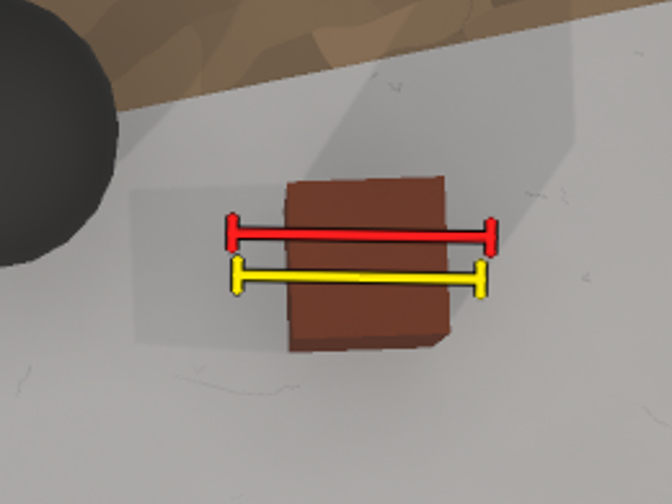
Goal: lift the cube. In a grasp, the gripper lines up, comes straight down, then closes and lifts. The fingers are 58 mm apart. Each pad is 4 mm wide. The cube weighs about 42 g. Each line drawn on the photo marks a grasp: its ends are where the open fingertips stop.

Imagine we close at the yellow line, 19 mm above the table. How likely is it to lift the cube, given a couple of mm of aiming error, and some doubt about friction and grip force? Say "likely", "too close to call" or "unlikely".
likely
